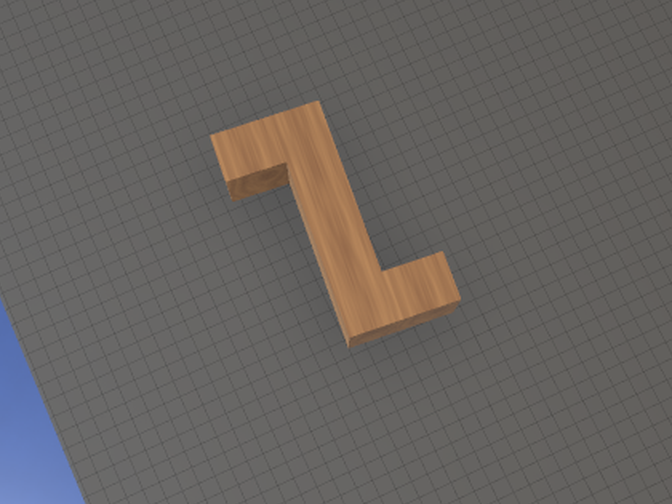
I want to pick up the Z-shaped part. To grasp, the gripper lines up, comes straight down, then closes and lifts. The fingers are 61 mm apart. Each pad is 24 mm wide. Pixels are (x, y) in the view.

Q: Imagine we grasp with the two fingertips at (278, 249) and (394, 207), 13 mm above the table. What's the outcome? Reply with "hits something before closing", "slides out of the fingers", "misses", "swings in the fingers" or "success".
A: success
